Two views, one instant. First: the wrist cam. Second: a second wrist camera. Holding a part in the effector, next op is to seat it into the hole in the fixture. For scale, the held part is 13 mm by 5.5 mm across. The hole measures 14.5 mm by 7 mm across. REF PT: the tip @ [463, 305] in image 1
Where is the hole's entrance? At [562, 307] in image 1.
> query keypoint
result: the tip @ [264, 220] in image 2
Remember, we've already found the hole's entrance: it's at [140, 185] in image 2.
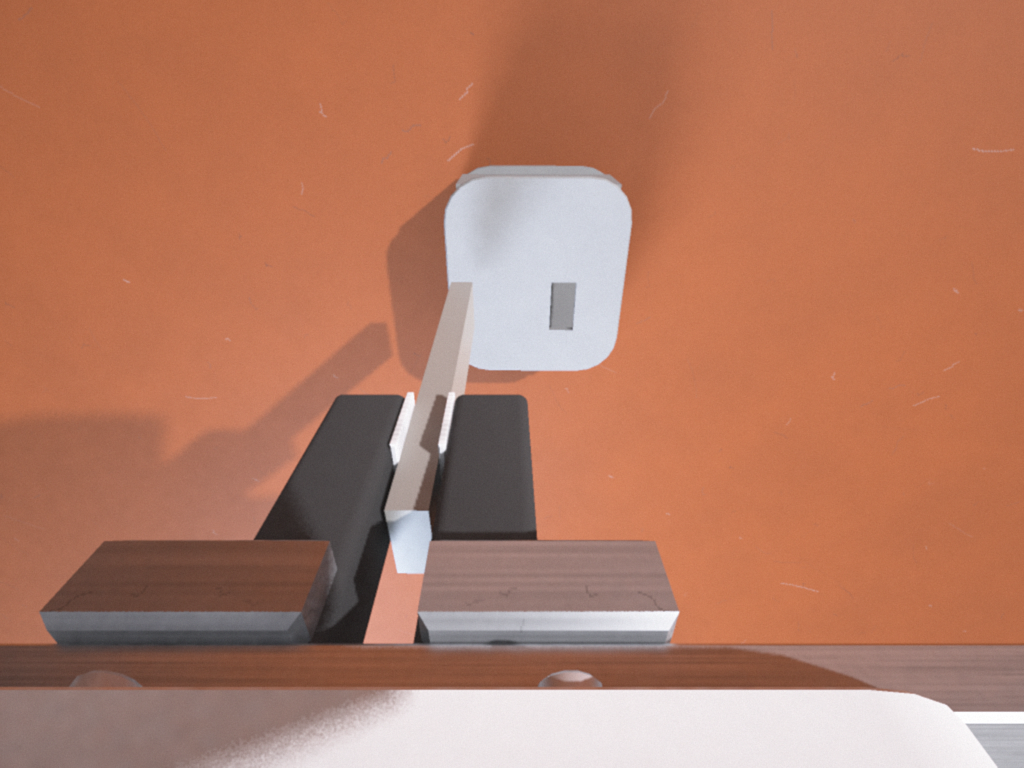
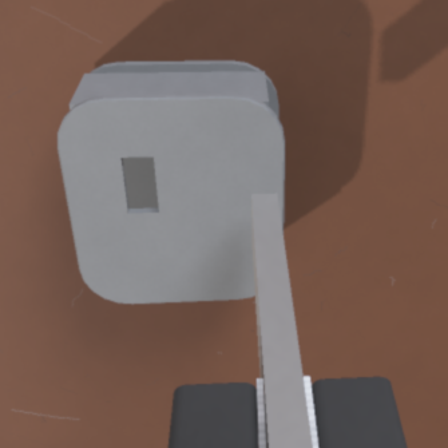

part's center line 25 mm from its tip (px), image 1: [452, 353]
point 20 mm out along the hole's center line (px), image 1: [569, 337]
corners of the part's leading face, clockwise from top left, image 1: [451, 282], [472, 282], [474, 327], [454, 327]
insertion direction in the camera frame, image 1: [0.01, -0.51, 0.86]
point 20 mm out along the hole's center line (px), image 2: [129, 237]
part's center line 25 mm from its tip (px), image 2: [271, 289]
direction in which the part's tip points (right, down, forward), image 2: [-0.09, -0.46, 0.88]
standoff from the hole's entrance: 0.92 cm
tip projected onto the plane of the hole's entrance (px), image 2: [262, 197]
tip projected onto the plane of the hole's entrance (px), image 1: [466, 292]
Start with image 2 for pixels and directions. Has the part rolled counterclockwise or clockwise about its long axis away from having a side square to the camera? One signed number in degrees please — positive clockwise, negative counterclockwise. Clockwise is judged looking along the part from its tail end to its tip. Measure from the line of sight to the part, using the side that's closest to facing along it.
5
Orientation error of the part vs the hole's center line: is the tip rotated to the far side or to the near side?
far side
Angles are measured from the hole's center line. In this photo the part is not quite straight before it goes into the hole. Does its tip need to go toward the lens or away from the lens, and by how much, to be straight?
Toward the lens, 3°
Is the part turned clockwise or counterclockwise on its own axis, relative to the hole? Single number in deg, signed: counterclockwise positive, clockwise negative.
0
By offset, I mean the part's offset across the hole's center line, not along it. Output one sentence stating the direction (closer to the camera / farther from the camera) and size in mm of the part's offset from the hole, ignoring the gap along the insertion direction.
The part is 1.4 mm farther from the camera.
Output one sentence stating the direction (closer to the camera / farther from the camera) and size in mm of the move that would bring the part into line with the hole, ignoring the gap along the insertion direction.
Move it 1.4 mm closer to the camera.
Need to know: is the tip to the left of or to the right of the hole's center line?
right
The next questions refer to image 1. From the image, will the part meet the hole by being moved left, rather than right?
No
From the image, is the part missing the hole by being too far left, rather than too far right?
Yes
